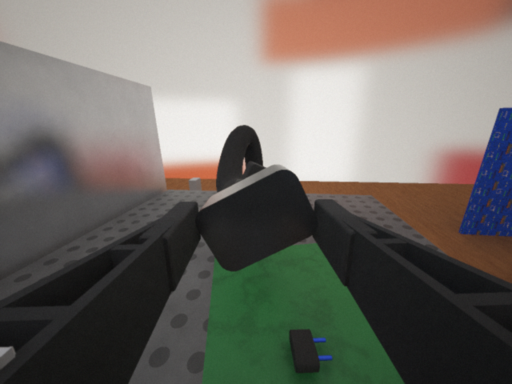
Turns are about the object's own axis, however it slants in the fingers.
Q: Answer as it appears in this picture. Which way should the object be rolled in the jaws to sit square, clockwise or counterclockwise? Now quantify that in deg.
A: 27 deg clockwise
